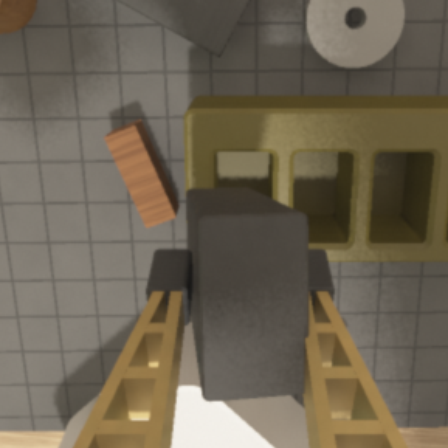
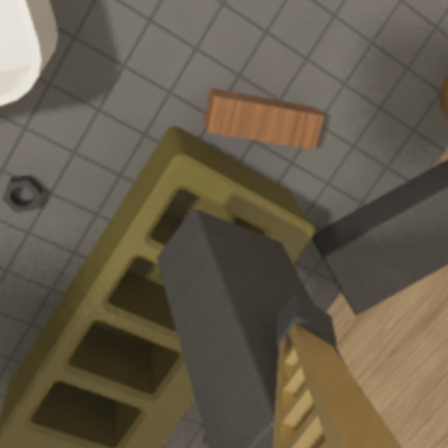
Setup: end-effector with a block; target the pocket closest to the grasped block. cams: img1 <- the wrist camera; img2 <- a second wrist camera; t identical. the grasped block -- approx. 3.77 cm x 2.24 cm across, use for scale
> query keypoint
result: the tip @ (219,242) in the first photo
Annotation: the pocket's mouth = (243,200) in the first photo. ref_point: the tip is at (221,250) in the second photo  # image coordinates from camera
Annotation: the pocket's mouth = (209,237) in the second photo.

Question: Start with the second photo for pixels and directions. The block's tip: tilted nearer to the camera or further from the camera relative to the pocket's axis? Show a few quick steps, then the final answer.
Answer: Tip at (221,250)
50 mm back along its center line: (270,372)
If it were straight, that would be at (249,341)
The difference has a component of 40.8 px further from the camera
At about 3.05 px/mm, that's 40.8 / 3.05 = 13.4 mm
Its back end leans asin(13.4 / 50) = 16° that way, so its tip points nearer to the camera
Answer: Nearer

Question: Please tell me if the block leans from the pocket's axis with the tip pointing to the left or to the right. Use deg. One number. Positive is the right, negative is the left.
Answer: -4

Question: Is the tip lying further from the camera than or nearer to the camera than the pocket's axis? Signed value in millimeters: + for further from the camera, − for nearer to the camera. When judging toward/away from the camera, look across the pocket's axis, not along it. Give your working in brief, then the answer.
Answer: The second photo: tip at (221,250), pocket at (209,237)
The first photo: tip at (219,242), pocket at (243,200)
Let g be the gap along the axis, d the offset away from the second photo's camera, and s the offset to the right in the second photo
s ≈ 2.8 mm
In the second photo it looks 5.2 mm out along the axis: 0.46 g + 0.89 d - 0.01 s = 5.2
In the first photo it looks 14.1 mm out along the axis: 0.33 g - 0.67 d - 0.66 s = 14.1
Solving: g = 29.4 mm, d = -9.3 mm
Answer: -9.3

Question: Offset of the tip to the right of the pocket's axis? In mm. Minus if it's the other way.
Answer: 2.8
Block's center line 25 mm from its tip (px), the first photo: (227,256)
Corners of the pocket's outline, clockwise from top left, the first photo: (213,153), (273,153), (272,245), (214,245)
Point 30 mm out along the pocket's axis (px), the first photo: (243,230)
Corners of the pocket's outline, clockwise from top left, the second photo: (181,188), (268,234), (235,281), (147,240)
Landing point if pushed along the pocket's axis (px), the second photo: (210,213)
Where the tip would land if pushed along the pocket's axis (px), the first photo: (222,212)

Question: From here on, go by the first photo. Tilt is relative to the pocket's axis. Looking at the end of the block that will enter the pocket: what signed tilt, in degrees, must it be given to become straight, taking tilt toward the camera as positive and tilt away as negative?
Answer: 14°

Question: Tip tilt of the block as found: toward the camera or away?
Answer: As found, the tip is tilted 14° away from the camera.

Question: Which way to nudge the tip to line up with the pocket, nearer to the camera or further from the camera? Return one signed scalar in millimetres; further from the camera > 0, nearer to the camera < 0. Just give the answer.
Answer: -5.1
